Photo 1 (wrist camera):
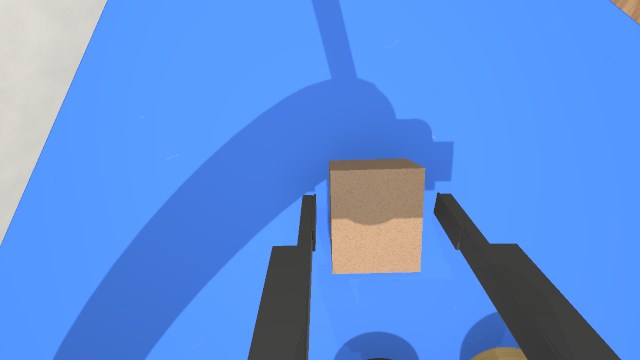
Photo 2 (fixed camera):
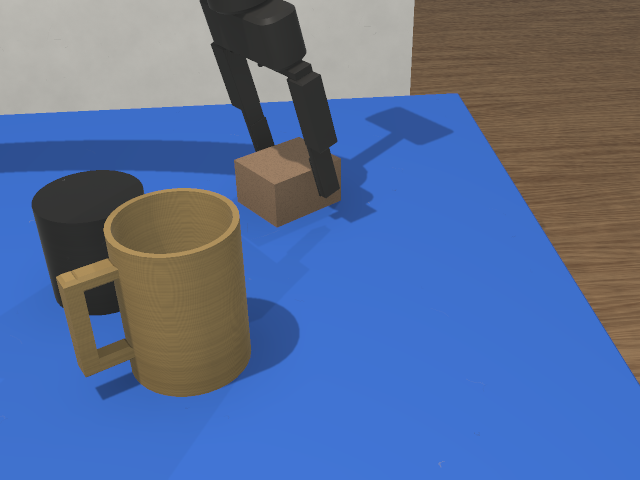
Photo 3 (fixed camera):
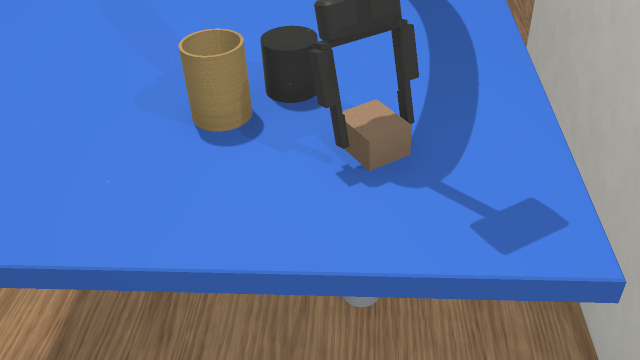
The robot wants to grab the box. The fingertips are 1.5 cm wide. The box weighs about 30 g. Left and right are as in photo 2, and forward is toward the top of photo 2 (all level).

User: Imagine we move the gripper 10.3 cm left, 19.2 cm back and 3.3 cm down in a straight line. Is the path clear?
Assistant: No.
